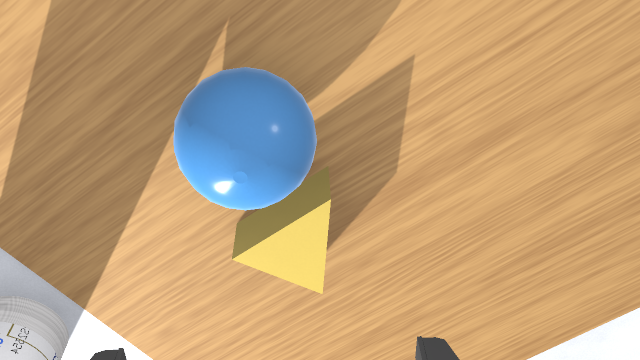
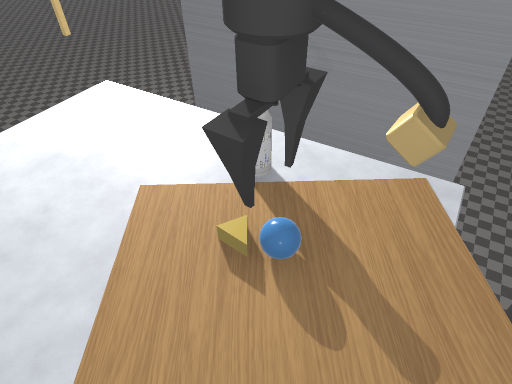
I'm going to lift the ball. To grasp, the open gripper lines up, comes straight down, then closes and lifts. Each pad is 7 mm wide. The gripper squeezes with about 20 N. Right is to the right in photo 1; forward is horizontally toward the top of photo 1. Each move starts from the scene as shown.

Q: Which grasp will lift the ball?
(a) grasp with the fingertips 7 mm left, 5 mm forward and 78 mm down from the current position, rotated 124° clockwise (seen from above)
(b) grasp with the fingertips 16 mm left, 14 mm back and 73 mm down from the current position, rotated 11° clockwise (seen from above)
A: (a)

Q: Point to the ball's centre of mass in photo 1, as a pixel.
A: (245, 138)

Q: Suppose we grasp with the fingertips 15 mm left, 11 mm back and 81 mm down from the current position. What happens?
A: It slips out as the fingers close.

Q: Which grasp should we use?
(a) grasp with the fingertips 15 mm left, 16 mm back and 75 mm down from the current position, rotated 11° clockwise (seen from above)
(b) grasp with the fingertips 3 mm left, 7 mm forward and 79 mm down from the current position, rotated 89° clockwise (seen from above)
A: (b)
